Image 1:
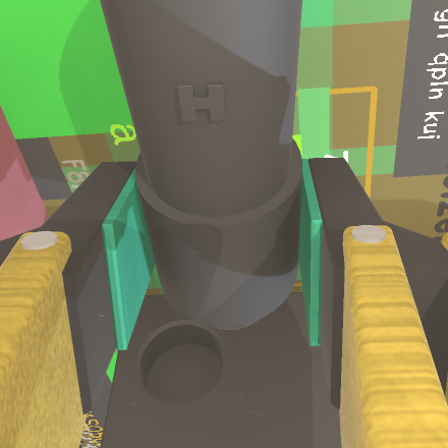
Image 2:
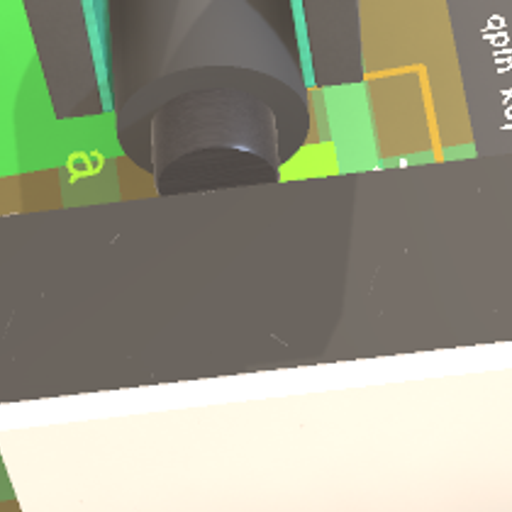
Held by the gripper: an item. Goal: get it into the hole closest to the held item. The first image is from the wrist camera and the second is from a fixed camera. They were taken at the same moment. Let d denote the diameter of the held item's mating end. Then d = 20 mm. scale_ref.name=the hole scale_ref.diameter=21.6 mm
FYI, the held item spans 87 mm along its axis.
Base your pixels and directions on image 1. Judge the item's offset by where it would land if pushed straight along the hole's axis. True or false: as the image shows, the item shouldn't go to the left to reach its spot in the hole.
False

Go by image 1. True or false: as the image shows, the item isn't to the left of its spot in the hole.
True

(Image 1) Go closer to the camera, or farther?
Closer.

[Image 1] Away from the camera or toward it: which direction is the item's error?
Away from the camera.
